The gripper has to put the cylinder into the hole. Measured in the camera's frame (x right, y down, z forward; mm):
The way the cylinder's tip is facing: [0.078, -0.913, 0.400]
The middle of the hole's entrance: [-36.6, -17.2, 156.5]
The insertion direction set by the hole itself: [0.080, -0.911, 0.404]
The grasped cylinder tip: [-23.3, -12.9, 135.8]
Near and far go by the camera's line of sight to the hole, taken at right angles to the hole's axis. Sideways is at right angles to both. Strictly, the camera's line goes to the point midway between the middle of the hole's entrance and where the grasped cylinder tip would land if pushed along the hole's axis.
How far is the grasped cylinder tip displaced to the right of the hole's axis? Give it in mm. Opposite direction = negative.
9.1
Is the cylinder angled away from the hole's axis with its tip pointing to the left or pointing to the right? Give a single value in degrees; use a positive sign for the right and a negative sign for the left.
-0.1
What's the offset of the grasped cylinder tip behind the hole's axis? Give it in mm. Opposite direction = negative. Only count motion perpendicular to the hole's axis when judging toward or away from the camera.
-20.4
